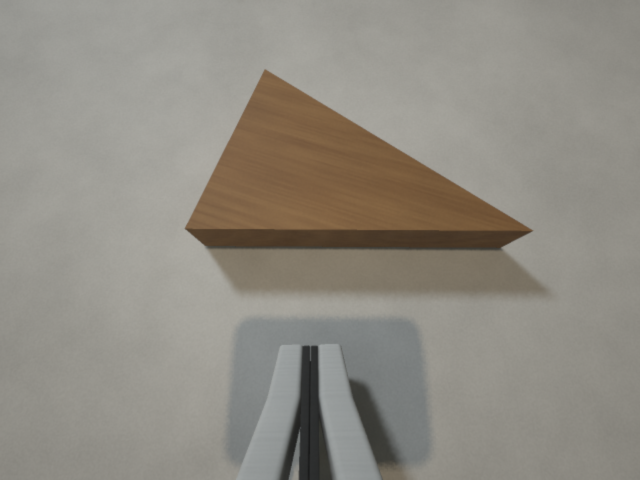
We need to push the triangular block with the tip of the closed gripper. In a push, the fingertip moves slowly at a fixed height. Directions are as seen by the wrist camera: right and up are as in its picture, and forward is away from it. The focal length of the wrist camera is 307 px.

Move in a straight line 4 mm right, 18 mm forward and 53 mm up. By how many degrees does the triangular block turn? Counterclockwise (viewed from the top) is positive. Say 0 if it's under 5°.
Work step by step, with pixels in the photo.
The push goes from [310, 356] to [322, 202].
In the photo, it goes mostly up.
The center of mass is at [323, 182].
The push's line passes through the center of mass.
Pushing up, through the center of mass, slides it with almost no turn.
Answer: 0

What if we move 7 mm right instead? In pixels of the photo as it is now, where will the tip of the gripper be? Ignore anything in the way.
[332, 356]
